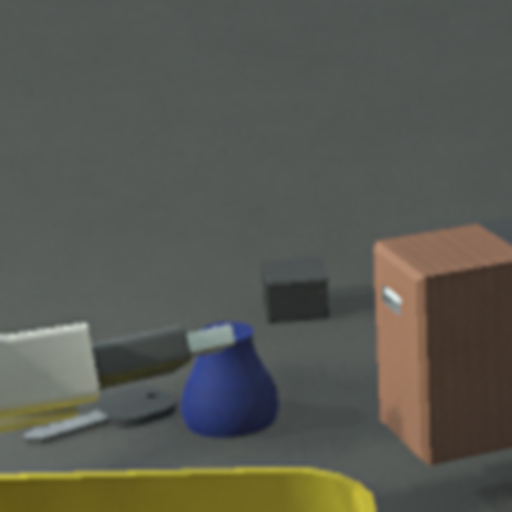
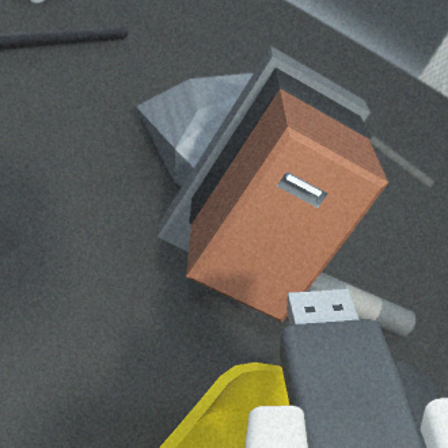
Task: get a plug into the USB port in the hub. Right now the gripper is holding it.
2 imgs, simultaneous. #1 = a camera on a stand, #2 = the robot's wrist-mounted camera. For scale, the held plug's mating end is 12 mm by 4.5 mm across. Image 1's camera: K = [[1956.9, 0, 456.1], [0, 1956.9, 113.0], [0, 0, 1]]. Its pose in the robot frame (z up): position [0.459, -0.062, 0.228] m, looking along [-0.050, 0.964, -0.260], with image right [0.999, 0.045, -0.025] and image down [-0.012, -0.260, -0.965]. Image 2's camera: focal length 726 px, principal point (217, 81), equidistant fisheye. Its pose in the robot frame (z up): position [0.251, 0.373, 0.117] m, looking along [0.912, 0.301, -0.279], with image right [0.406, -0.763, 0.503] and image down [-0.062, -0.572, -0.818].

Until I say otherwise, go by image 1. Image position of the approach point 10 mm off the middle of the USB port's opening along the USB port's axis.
(353, 306)

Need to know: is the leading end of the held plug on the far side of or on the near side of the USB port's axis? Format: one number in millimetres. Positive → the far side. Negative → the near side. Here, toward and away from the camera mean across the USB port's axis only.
0.5

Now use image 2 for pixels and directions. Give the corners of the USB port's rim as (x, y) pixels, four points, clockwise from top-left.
(286, 171), (328, 193), (317, 208), (276, 186)

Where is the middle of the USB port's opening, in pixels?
(302, 189)

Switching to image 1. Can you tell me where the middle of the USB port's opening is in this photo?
(390, 300)

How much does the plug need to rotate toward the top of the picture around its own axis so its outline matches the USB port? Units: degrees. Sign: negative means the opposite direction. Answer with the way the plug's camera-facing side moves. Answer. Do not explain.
-30

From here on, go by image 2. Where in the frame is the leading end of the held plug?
(317, 299)

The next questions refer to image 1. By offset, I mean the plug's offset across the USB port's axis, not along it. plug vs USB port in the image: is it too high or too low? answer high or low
low

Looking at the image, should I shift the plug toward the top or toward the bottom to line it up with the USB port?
Shift it toward the top of the image.

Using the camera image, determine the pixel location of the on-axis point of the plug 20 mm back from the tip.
(146, 356)

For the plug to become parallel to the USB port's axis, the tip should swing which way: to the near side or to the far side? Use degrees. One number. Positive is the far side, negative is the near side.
-5

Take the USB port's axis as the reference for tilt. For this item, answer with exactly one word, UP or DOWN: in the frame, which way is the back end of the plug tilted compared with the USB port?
DOWN

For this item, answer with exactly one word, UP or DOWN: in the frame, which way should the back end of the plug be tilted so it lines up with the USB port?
UP

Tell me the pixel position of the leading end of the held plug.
(225, 338)

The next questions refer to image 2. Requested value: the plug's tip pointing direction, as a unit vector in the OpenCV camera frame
[-0.07, -0.36, 0.93]

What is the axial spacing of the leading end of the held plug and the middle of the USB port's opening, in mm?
43.4

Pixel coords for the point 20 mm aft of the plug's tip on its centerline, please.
(338, 369)

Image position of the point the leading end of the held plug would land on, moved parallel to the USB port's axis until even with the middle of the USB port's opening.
(298, 197)

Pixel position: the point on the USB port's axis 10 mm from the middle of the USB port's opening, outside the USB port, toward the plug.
(306, 209)

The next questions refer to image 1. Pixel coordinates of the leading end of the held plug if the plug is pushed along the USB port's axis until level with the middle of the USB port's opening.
(391, 308)

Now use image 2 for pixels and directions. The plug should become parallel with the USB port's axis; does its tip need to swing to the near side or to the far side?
far side

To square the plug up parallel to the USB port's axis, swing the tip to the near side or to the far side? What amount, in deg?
4° to the far side

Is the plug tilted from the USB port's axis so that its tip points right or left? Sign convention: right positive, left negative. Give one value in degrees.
-4
